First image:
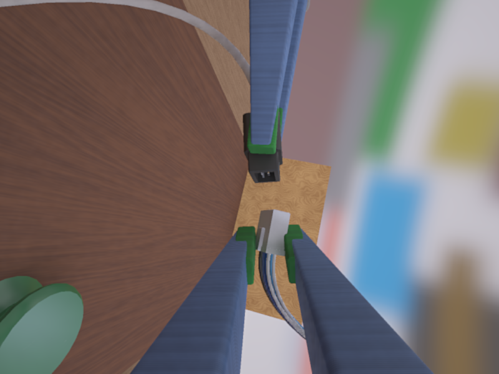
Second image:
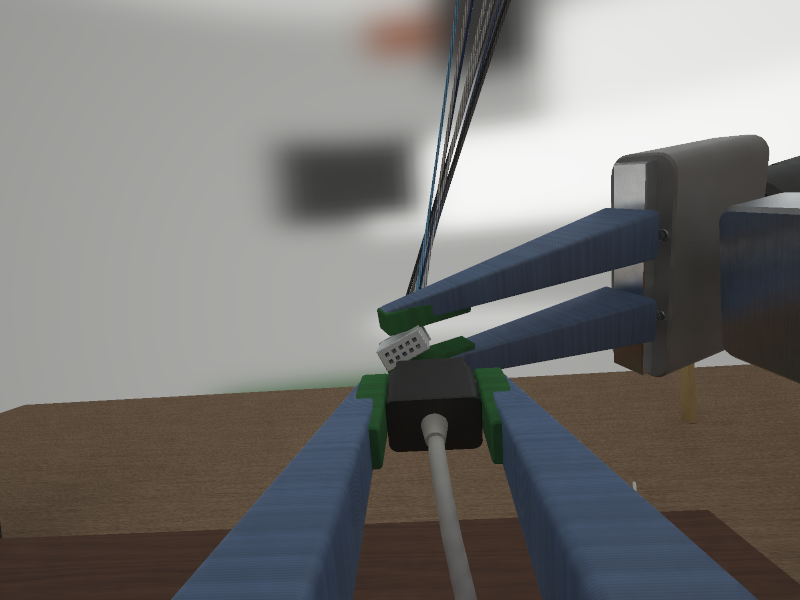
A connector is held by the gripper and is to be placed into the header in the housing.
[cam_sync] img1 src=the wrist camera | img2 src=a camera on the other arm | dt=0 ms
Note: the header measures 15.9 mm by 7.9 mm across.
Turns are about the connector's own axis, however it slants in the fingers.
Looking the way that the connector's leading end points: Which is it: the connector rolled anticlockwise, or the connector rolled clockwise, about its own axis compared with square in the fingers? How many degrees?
22° clockwise

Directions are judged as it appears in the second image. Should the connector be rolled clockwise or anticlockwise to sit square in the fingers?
clockwise

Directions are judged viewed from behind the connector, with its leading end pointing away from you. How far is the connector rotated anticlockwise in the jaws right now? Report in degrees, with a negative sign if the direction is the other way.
-22

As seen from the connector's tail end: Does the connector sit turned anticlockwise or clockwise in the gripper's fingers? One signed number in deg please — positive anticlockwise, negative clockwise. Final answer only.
-22
